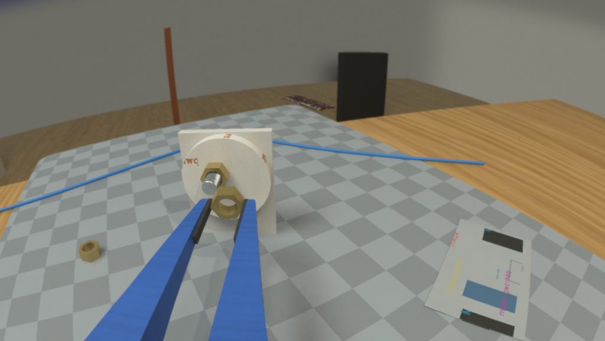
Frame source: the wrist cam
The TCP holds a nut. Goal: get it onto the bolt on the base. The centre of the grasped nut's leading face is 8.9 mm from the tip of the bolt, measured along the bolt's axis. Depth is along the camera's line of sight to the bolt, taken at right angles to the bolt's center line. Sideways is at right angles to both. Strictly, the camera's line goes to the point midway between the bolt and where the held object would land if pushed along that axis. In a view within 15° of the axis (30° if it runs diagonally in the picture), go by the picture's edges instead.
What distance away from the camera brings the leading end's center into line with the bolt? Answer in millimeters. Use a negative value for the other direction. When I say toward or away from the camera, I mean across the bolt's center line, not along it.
5.7

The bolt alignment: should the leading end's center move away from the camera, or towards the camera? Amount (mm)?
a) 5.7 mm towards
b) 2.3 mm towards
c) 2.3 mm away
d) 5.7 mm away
d

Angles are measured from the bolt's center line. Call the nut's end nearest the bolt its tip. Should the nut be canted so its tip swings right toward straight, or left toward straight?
Right

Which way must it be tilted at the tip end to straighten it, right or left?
right
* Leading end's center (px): [228, 198]
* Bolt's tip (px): [209, 188]
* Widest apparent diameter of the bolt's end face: 16 px
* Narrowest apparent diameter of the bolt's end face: 13 px
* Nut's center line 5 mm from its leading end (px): [227, 204]
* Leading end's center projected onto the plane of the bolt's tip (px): [231, 188]
